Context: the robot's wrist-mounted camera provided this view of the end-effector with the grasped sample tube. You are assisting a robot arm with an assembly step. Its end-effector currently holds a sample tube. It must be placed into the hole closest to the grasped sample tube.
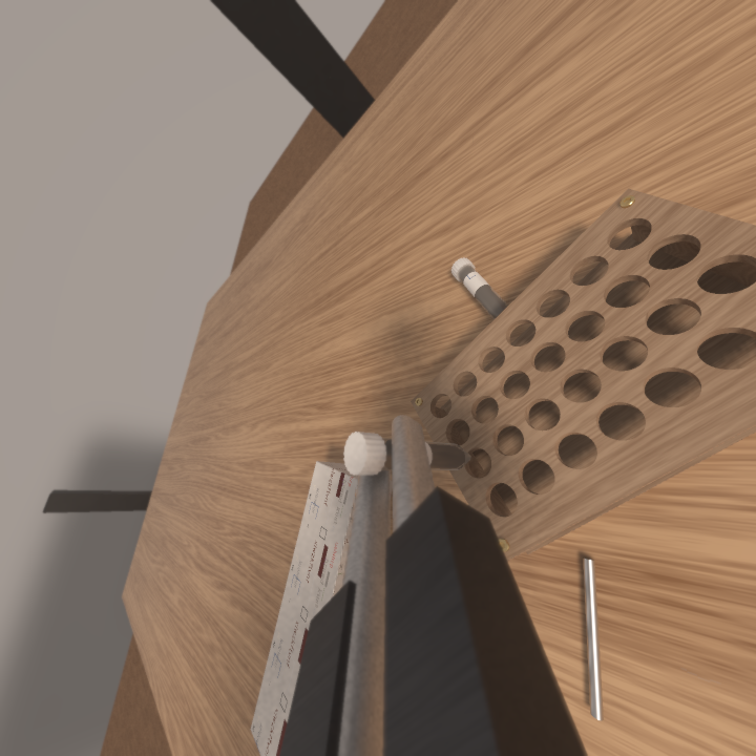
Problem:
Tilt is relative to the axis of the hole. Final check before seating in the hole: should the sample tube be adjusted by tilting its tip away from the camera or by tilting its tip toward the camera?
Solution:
It should be adjusted by tilting its tip 7° away from the camera.
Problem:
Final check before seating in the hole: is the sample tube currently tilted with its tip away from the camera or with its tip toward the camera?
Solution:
It is tilted with its tip 7° toward the camera.
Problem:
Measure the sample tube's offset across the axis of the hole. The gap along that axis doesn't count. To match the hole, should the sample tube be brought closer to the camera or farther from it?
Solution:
Closer
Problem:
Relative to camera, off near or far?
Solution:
Far
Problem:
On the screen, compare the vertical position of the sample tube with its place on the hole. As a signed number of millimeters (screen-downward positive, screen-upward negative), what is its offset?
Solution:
-1.9 mm
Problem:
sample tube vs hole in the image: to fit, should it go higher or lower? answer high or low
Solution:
low
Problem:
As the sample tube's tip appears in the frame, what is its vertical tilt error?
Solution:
Tip tilted up
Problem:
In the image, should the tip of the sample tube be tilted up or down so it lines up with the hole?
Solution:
down
